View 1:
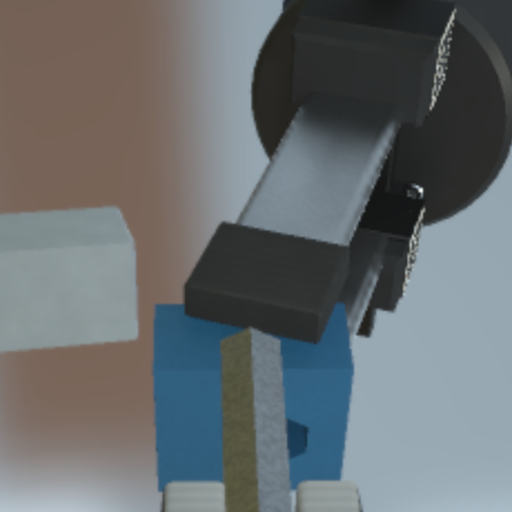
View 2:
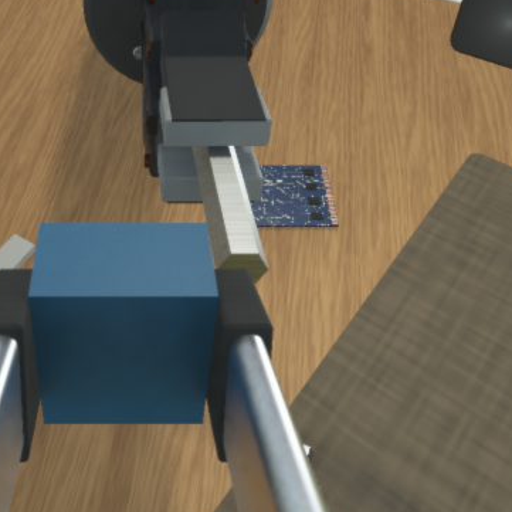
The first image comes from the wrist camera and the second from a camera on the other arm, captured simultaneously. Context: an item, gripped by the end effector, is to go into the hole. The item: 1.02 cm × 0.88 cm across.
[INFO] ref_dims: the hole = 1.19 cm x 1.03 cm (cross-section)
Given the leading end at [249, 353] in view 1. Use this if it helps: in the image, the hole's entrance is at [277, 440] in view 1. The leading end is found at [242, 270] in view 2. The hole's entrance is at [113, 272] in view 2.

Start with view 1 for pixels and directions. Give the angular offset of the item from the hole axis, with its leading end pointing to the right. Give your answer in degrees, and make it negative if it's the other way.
1

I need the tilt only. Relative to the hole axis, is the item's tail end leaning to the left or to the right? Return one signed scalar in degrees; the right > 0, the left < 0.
-1

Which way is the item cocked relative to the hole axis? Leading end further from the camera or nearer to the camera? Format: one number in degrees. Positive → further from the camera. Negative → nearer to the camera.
-1

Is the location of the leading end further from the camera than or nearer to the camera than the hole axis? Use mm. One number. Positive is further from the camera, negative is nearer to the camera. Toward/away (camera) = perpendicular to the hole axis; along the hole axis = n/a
-24.9

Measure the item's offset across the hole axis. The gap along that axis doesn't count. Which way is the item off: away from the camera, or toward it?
toward
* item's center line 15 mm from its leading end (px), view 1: [253, 423]
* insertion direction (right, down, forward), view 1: [-0.02, -0.73, 0.69]
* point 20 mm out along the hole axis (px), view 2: [115, 203]
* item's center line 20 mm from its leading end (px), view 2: [227, 205]
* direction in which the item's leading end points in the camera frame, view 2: [0.02, 0.59, -0.81]
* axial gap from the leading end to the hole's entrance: 6.3 mm
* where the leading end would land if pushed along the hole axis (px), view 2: [247, 294]
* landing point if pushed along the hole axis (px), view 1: [248, 326]
